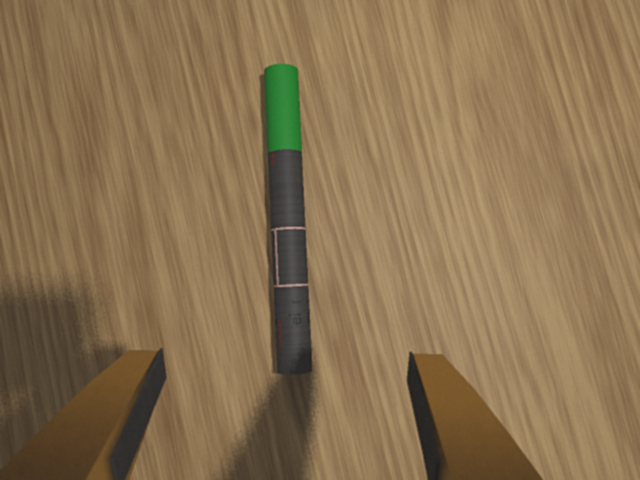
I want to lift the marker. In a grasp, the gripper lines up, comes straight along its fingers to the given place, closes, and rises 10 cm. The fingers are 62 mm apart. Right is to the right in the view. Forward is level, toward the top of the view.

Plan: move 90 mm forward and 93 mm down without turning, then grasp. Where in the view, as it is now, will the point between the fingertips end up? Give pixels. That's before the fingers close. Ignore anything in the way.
(299, 128)

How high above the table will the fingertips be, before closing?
20 mm

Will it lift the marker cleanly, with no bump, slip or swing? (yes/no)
no

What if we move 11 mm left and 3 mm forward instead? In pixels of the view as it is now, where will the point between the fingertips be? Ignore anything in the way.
(243, 352)
